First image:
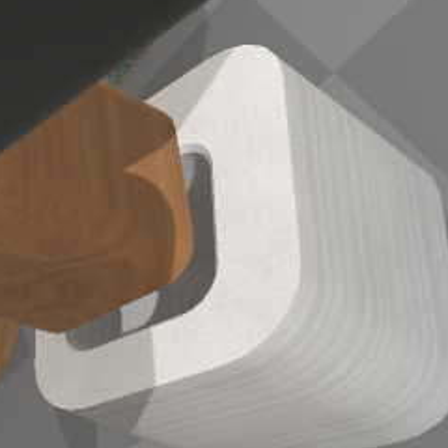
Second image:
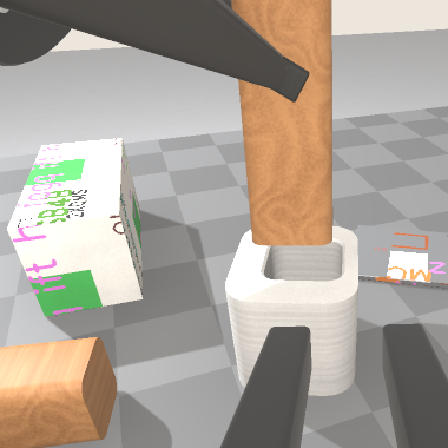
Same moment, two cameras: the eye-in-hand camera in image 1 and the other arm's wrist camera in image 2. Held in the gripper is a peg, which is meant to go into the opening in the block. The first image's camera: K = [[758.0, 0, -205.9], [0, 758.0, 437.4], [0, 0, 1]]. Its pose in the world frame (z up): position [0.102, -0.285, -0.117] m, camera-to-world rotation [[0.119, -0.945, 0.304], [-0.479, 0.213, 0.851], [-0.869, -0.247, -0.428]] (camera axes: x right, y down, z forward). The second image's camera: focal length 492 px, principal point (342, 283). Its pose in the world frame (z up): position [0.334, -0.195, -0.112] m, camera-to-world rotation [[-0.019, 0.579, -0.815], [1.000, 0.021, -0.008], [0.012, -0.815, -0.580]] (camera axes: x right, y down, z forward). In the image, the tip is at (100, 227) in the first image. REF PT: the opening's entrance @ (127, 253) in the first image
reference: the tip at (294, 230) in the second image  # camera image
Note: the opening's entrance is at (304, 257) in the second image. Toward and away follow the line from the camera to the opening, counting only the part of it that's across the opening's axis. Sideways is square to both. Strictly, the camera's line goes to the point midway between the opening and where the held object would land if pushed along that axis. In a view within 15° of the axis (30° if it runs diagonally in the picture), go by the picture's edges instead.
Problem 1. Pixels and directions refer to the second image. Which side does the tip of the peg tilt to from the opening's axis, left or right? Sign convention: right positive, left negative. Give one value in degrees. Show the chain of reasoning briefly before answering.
Tip at (294, 230)
50 mm back along its center line: (288, 85)
If it were straight, that would be at (287, 89)
The difference has a component of 0.9 px right
At about 3.17 px/mm, that's 0.9 / 3.17 = 0.3 mm
Its tail end leans asin(0.3 / 50) = 0° that way
Answer: 0
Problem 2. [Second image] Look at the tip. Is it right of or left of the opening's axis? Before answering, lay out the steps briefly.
Tip at (294, 230), opening at (304, 257)
Gap along the axis ≈ 10.8 mm
Pushed straight in, it lands at (295, 255)
Its miss has a component of 9.0 px left
Scale that way ≈ 2.63 px/mm
Offset = 9.0 / 2.63 = 3.4 mm
Answer: left
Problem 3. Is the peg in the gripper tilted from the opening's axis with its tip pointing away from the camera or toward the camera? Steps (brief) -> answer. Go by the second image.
If it were straight, the peg would be seen about 61° from end-on
It's seen about 68° from end-on
Its tail end leans 68 - 61 = 7° away from the camera, so its tip points toward the camera
Answer: toward
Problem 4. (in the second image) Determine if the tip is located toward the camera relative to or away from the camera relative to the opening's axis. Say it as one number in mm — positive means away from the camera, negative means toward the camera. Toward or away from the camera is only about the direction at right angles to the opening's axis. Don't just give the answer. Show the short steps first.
The second image: tip at (294, 230), opening at (304, 257)
The first image: tip at (100, 227), opening at (127, 253)
Let g be the gap along the axis, d the offset away from the second image's camera, and s the offset to the right in the second image
s ≈ -3.4 mm
In the second image it looks 10.1 mm out along the axis: 0.85 g + 0.53 d + 0.01 s = 10.1
In the first image it looks 5.6 mm out along the axis: 0.74 g - 0.52 d + 0.42 s = 5.6
Solving: g = 10.8 mm, d = 1.8 mm
Answer: +1.8
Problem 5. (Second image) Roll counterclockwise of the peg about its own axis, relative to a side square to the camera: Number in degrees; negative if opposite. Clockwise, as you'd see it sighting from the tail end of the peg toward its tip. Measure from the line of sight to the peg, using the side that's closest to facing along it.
-5
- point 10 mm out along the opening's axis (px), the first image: (85, 232)
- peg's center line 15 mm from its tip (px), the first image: (31, 201)
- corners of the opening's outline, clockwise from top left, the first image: (62, 219), (204, 135), (213, 298), (60, 358)
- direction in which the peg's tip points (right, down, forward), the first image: [0.87, 0.12, 0.47]
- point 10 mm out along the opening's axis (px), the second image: (303, 234)
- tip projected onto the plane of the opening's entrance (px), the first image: (146, 252)
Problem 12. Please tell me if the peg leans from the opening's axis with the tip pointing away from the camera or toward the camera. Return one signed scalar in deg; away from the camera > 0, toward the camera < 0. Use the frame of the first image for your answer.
+6
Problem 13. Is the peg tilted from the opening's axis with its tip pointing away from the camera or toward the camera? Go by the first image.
away
